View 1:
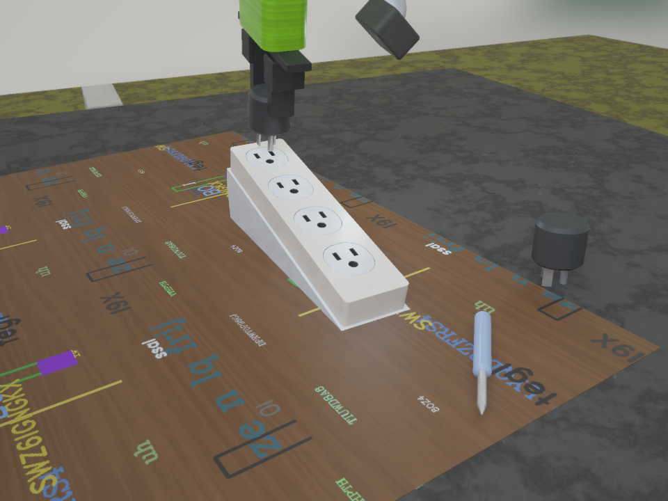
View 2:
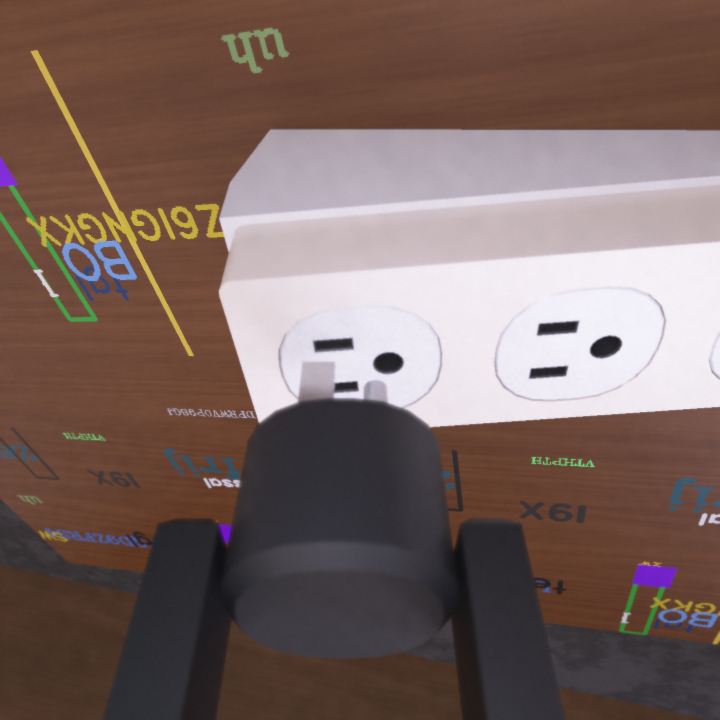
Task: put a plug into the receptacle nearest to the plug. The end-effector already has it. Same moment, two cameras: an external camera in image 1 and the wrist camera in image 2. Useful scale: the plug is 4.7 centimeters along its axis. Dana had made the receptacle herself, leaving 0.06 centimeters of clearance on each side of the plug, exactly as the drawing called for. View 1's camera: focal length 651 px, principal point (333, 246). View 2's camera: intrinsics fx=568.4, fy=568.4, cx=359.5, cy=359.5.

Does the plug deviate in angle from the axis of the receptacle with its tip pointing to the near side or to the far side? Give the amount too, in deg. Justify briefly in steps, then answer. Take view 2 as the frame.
Tip at (346, 386)
30 mm back along its center line: (342, 516)
If it were straight, that would be at (347, 520)
The difference has a component of 3.7 px to the near side
At about 3.28 px/mm, that's 3.7 / 3.28 = 1.1 mm
Its back end leans asin(1.1 / 30) = 2° that way, so its tip points to the far side
Answer: far side, 2°
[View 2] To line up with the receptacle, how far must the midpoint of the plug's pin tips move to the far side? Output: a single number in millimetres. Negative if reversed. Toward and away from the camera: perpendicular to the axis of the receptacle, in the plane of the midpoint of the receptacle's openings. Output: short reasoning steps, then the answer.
View 2: tip at (346, 386), receptacle at (360, 365)
View 1: tip at (267, 146), receptacle at (266, 157)
Let g be the gap along the axis, d the offset away from view 2's camera, and s the offset to the right in view 2
s ≈ -3.2 mm
In view 2 it looks 4.2 mm out along the axis: 0.7 g + 0.72 d + 0.01 s = 4.2
In view 1 it looks 8.6 mm out along the axis: 0.86 g - 0.17 d - 0.48 s = 8.6
Solving: g = 7.9 mm, d = -1.8 mm
Answer: 1.8
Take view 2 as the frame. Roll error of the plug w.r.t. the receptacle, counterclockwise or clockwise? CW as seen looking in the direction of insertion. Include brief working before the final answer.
Across its tip, its midline runs from (305, 386) to (386, 386)
Matched to the receptacle, that would run from (305, 388) to (386, 384)
So it's rolled about 5° clockwise
Answer: clockwise
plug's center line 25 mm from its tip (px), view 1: (269, 117)
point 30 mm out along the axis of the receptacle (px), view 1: (267, 123)
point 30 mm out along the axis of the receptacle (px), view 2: (365, 484)
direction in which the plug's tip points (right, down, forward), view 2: [0.00, -0.66, 0.75]
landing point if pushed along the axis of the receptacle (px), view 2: (345, 359)
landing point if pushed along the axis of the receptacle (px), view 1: (267, 155)
